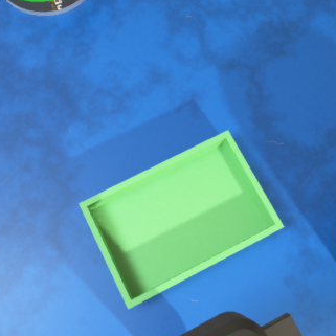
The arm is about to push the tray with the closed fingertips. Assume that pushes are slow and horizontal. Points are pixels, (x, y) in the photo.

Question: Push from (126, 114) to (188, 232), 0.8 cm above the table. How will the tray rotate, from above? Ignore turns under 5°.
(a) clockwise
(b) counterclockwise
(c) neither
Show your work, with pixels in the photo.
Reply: In the photo, it goes mostly down.
The center of mass is at (179, 217).
The push's line passes through the center of mass.
Pushing down, through the center of mass, slides it with almost no turn.
Answer: c
